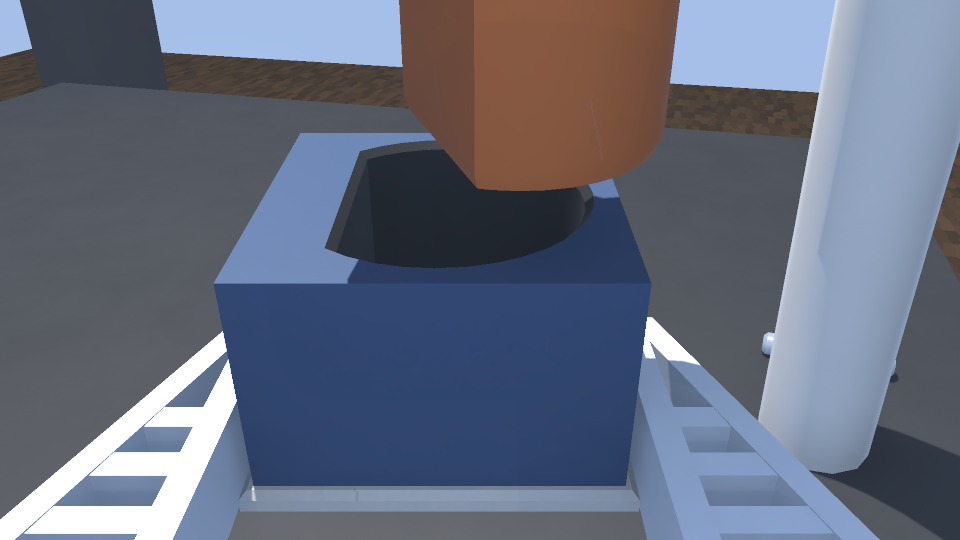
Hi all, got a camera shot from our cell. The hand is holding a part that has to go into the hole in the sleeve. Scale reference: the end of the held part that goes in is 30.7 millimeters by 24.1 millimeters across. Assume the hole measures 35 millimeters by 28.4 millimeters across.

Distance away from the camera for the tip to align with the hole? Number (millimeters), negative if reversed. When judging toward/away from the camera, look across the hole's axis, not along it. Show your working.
Tip at [514, 134], hole at [441, 193]
Gap along the axis ≈ 10.7 mm
Pushed straight in, it lands at [512, 225]
Its miss has a component of 32.0 px towards the camera
Scale that way ≈ 3.65 px/mm
Offset = 32.0 / 3.65 = 8.8 mm
So: 8.8
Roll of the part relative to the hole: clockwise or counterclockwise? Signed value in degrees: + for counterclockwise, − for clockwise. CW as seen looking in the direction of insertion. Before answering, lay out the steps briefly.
Across its tip, its midline runs from [409, 147] to [611, 122]
Matched to the hole, that would run from [406, 134] to [622, 134]
So it's rolled about 19° counterclockwise
So: 19
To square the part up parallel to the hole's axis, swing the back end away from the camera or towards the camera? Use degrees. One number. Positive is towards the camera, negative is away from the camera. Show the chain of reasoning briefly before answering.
If it were straight, the part would be seen about 70° from end-on
It's seen about 70° from end-on
Its back end leans 70 - 70 = 0°
So: 0
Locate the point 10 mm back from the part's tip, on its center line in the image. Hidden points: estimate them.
[516, 38]
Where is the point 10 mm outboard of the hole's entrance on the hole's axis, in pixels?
[439, 114]
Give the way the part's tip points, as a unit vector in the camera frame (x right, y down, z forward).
[0.00, 0.87, 0.50]
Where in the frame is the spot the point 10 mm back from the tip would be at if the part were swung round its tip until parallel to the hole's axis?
[516, 38]
